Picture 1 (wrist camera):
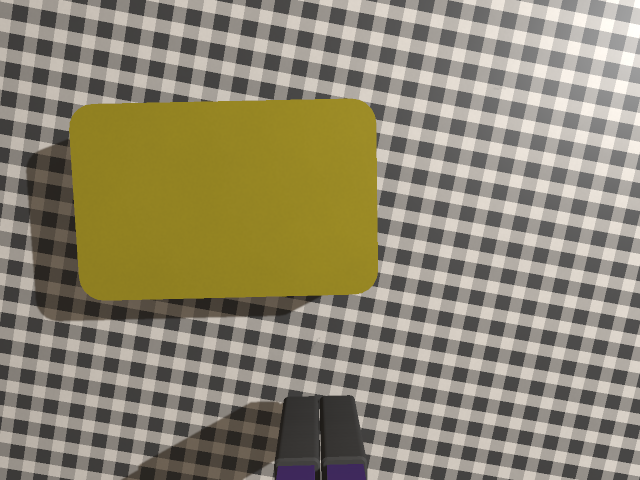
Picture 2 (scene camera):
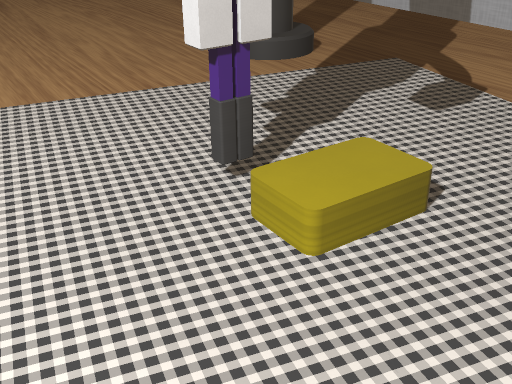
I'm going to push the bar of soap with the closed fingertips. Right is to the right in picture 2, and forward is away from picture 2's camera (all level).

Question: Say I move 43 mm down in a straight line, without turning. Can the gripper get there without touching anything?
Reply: No
